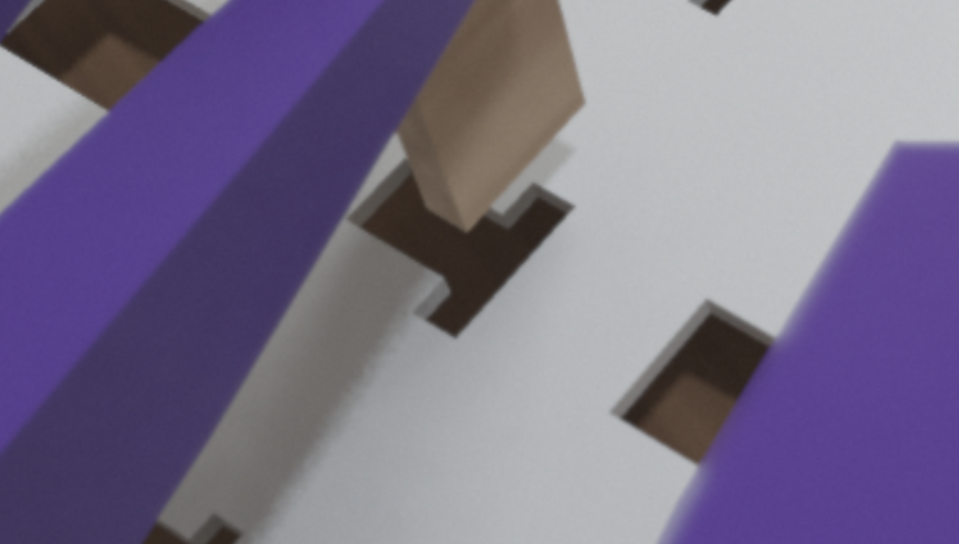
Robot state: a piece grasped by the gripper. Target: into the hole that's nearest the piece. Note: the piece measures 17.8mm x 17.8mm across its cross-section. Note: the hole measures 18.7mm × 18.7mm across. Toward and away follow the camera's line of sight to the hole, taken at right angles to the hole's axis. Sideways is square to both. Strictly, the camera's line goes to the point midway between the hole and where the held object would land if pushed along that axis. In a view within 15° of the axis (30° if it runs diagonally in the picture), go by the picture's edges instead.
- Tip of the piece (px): (454, 123)
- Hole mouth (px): (445, 229)
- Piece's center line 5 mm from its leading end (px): (442, 90)
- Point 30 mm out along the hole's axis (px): (353, 24)
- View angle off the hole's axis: 39 deg
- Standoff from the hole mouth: 11.2 mm
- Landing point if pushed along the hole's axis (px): (483, 193)
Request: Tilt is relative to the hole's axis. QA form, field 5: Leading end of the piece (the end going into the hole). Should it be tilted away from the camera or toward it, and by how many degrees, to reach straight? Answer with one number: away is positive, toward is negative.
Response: -3°
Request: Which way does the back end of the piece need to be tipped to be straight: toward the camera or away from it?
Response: The back end needs to be tipped away from the camera.
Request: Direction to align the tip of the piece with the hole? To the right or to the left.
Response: Left
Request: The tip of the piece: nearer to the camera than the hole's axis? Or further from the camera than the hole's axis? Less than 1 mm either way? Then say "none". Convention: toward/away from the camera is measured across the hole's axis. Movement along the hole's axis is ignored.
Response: Further
